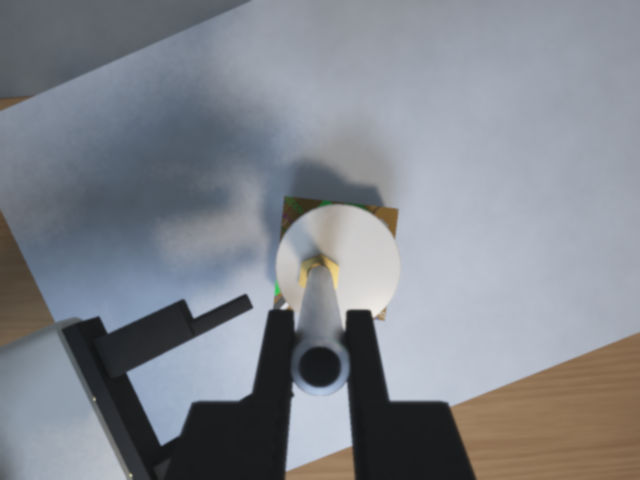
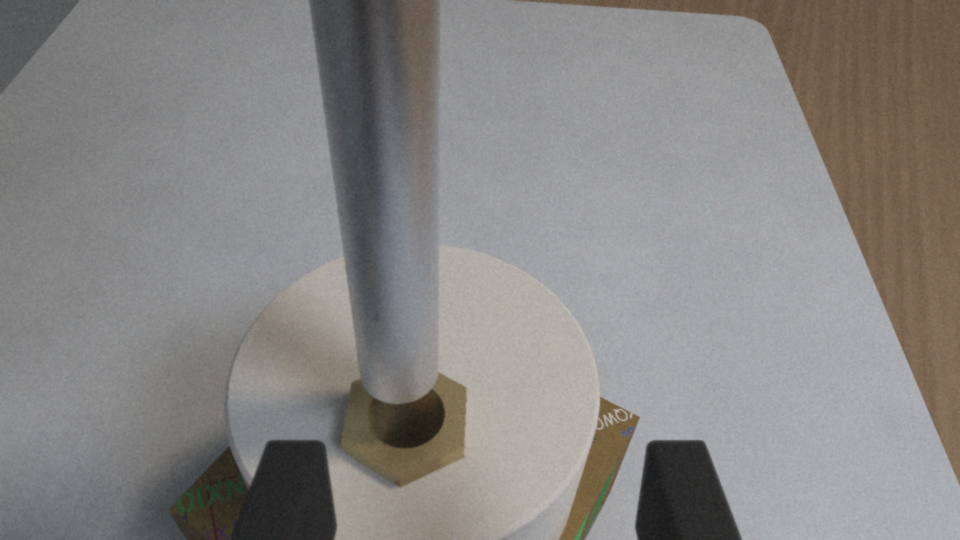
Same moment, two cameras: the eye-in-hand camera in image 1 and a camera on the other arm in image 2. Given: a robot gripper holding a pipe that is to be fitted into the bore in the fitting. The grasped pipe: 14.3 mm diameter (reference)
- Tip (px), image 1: (320, 277)
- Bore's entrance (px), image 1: (319, 275)
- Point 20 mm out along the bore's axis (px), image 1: (318, 282)
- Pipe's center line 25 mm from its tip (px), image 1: (320, 287)
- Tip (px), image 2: (399, 370)
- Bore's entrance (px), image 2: (406, 413)
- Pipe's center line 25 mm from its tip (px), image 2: (393, 279)
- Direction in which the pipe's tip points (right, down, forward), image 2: [-0.05, 0.66, 0.75]
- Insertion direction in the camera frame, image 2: [-0.05, 0.66, 0.75]
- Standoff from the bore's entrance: 13.2 mm
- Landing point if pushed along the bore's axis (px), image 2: (401, 408)
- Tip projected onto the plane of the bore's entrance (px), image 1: (320, 273)
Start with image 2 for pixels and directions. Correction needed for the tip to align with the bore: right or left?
Right
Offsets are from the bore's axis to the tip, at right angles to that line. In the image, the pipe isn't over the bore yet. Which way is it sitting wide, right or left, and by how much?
Left, 0.8 mm
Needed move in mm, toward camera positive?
1.2 mm
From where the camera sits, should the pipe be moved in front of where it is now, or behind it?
in front
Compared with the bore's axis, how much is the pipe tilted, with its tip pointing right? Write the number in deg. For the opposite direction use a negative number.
0
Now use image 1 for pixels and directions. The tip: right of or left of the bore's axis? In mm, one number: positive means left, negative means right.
-0.6
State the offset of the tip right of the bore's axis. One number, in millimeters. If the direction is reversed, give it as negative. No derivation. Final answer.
0.6
